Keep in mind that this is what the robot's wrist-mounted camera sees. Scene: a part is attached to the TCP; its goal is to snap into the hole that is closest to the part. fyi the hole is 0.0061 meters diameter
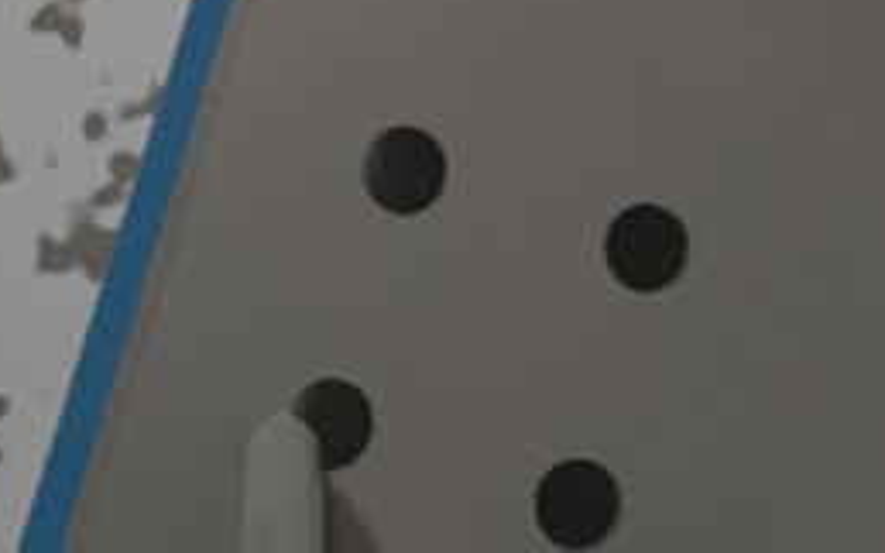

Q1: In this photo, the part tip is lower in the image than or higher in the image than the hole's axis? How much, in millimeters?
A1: 1 mm higher
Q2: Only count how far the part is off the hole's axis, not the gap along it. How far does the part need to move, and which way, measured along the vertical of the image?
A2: 1 mm toward the bottom
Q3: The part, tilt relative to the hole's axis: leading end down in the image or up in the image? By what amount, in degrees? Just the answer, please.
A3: 16.4° up
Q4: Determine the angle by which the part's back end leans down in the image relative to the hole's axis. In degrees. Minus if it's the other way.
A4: 16.4
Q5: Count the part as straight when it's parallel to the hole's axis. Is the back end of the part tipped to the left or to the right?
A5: left
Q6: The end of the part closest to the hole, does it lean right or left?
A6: It leans right.
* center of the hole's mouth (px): [331, 425]
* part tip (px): [284, 413]
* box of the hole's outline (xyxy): [286, 378, 375, 472]
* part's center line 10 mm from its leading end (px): [283, 472]
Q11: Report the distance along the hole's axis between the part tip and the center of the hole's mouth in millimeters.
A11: Unclear from nearly end-on: about 0 to 17 mm. A side view would settle it.
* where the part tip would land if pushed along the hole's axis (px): [281, 410]
